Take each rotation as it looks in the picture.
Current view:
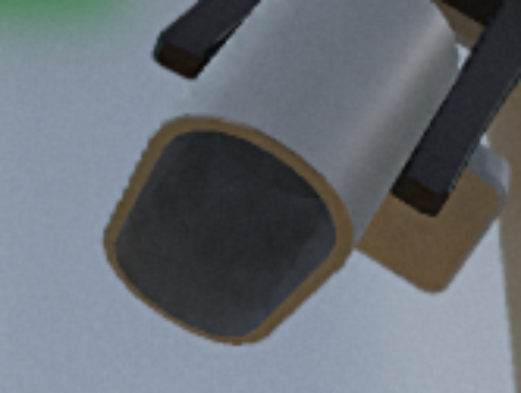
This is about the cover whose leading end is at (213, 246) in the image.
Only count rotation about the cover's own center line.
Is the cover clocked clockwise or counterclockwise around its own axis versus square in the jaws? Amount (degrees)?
clockwise, 8°
